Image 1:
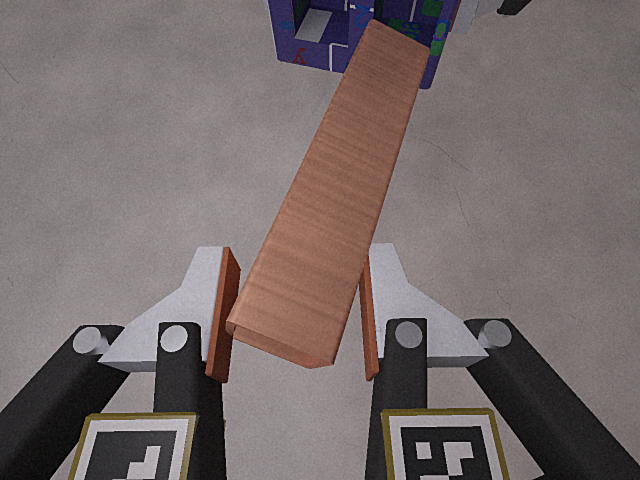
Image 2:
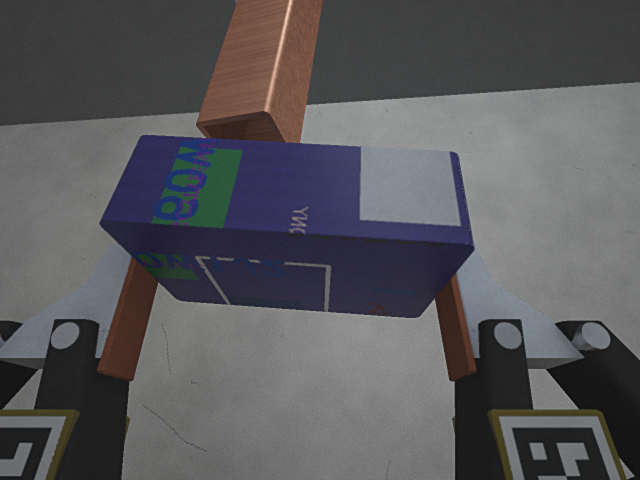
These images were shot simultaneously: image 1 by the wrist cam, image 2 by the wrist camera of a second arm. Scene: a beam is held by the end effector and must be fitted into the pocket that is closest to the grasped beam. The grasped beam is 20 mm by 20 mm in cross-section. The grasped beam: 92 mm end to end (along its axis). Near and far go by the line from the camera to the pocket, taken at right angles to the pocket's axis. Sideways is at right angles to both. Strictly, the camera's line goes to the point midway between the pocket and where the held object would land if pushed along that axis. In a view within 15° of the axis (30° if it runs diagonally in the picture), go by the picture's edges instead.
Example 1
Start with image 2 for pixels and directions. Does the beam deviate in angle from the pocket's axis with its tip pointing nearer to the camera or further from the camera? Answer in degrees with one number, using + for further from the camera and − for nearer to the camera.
+5
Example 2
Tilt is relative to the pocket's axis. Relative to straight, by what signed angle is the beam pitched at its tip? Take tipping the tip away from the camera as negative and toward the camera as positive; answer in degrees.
-5°
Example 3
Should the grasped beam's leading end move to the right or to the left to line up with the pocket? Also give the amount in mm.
2.1 mm left
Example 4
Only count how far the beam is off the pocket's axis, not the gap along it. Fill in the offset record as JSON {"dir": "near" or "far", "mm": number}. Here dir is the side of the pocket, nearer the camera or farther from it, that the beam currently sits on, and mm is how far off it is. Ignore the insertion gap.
{"dir": "far", "mm": 0.7}
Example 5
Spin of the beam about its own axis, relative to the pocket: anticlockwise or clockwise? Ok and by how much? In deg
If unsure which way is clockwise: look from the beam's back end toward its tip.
16 degrees clockwise
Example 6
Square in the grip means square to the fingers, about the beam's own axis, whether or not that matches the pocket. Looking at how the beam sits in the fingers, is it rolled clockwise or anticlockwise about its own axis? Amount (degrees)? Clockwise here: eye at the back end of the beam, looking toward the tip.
17 degrees clockwise
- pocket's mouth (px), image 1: (402, 29)
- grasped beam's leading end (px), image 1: (386, 62)
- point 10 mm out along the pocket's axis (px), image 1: (396, 49)
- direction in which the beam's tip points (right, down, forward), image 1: [0.32, -0.83, 0.45]
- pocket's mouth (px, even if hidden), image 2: (229, 185)
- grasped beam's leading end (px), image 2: (249, 145)
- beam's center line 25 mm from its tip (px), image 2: (265, 77)
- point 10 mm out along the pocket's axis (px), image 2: (237, 154)
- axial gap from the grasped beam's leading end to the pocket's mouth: 14.7 mm
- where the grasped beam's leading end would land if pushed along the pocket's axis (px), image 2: (237, 190)
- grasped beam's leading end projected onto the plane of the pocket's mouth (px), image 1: (396, 32)
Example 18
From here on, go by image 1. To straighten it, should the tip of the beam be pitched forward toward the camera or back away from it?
The tip should be pitched forward toward the camera.
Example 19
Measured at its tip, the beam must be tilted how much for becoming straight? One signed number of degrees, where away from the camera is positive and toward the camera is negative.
-5°
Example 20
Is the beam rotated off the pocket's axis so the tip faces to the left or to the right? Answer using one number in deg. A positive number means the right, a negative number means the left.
+2
